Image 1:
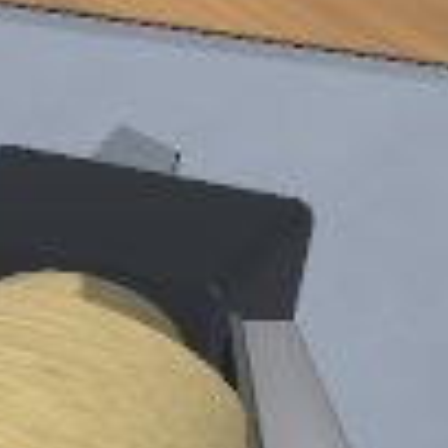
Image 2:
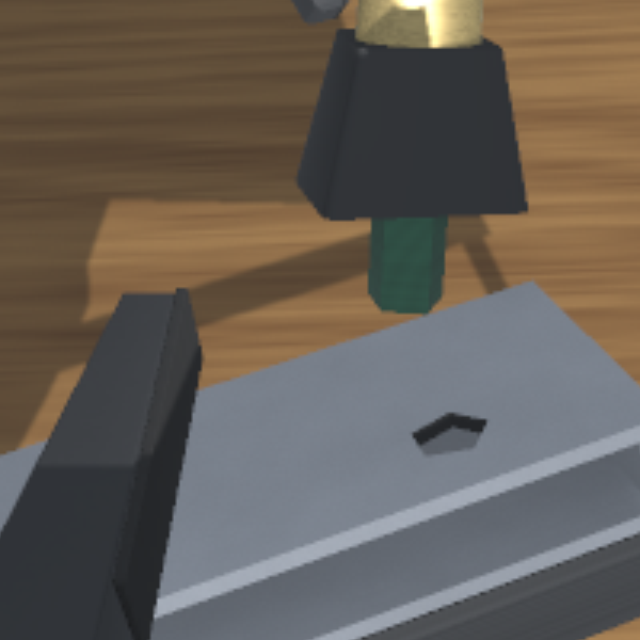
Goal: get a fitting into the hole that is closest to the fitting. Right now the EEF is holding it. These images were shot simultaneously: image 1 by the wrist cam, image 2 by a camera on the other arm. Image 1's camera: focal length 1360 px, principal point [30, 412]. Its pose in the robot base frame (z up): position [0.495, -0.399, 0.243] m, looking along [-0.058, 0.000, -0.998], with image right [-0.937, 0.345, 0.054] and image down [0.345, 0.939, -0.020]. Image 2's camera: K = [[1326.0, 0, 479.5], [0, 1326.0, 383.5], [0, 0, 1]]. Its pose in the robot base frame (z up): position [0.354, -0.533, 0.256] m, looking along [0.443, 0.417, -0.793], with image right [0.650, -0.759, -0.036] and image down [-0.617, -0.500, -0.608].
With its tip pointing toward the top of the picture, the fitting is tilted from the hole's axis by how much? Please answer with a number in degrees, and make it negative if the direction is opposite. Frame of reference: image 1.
-2

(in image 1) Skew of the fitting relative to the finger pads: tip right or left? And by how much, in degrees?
Right, 16°

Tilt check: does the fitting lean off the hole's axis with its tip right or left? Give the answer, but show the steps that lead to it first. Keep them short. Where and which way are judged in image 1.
Tip at [164, 237]
50 mm back along its center line: [67, 352]
If it were straight, that would be at [214, 378]
The difference has a component of 145.9 px left
At about 10.85 px/mm, that's 145.9 / 10.85 = 13.4 mm
Its back end leans asin(13.4 / 50) = 16° that way, so its tip points right
Answer: Right
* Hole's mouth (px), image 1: [130, 178]
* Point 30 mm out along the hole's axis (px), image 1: [146, 230]
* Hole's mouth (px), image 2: [449, 434]
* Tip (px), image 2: [404, 301]
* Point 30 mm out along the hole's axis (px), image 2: [417, 297]
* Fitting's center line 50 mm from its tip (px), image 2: [420, 23]
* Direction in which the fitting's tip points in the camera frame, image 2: [-0.08, 0.90, 0.42]
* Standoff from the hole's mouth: 29.8 mm
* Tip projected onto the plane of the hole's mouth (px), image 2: [437, 436]
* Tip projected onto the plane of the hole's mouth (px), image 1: [145, 184]

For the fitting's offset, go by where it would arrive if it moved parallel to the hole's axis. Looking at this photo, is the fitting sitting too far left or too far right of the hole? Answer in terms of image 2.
It's sitting too far left.

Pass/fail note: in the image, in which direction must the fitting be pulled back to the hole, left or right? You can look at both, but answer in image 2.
Right
